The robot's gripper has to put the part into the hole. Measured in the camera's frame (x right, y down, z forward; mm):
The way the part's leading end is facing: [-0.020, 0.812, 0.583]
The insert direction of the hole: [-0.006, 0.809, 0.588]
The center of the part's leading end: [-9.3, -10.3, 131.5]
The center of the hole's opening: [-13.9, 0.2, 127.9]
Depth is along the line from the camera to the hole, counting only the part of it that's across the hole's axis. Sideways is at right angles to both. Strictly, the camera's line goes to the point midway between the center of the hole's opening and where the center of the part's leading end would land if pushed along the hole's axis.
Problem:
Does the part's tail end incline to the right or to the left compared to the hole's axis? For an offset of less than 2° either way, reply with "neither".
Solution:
neither

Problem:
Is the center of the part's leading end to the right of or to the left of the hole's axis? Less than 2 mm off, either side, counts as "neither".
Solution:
Right

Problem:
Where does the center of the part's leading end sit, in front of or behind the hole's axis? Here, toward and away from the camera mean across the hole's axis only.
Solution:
Behind
